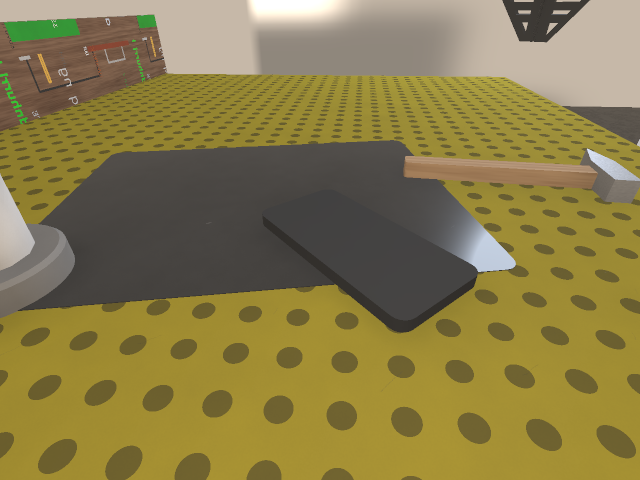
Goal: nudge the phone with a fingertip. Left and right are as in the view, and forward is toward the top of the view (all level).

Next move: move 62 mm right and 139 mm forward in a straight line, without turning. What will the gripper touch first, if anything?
Nothing
